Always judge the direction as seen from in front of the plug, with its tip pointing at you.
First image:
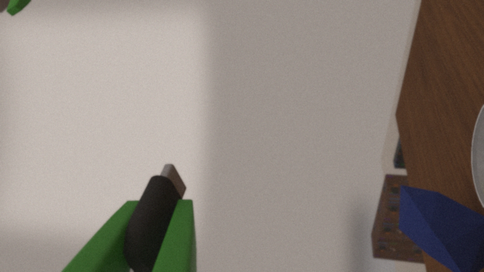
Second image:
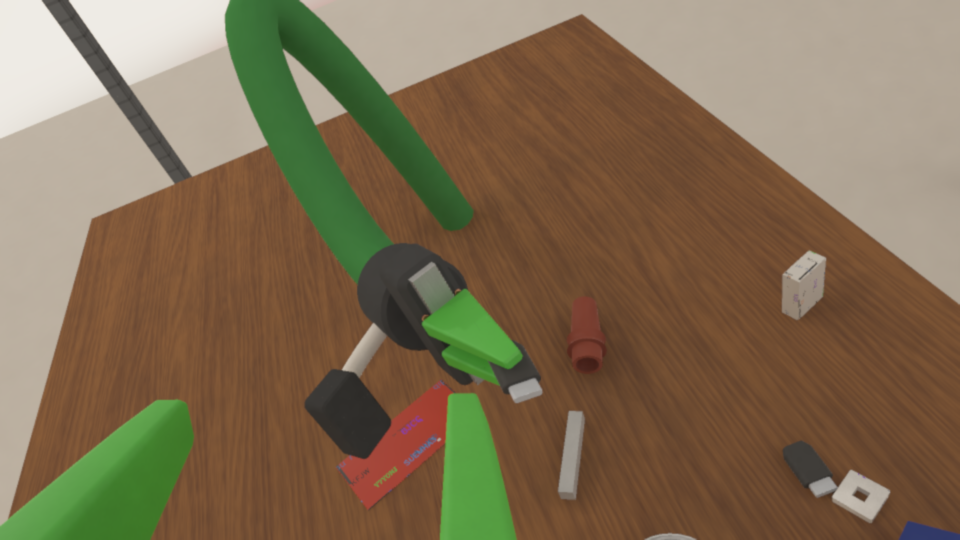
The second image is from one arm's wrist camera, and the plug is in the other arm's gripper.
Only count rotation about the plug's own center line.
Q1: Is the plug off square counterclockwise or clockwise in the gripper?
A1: Clockwise

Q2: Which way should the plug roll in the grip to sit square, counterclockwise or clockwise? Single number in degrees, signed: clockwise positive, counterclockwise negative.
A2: -16
